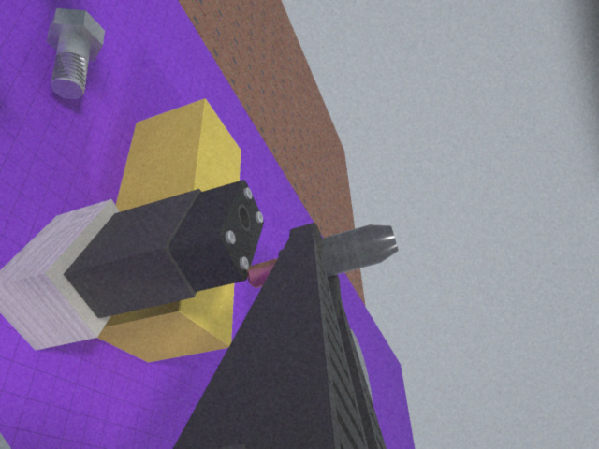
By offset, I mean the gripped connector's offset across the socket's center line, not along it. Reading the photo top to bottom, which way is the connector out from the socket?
Toward the bottom
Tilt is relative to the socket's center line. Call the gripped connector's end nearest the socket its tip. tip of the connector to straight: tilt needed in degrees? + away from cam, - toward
+4°
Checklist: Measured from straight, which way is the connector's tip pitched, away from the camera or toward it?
The tip is pitched 4° toward the camera.
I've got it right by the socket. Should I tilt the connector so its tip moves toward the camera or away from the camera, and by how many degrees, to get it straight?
Tip away from the camera, 4°
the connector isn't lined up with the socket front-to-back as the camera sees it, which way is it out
forward, toward the camera
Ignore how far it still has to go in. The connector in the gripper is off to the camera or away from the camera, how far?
To the camera, 15.6 mm.
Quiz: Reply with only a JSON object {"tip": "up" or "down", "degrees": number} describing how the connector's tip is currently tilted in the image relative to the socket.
{"tip": "down", "degrees": 2}
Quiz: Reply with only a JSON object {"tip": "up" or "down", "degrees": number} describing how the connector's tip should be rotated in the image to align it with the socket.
{"tip": "up", "degrees": 2}
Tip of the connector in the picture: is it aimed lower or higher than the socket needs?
lower
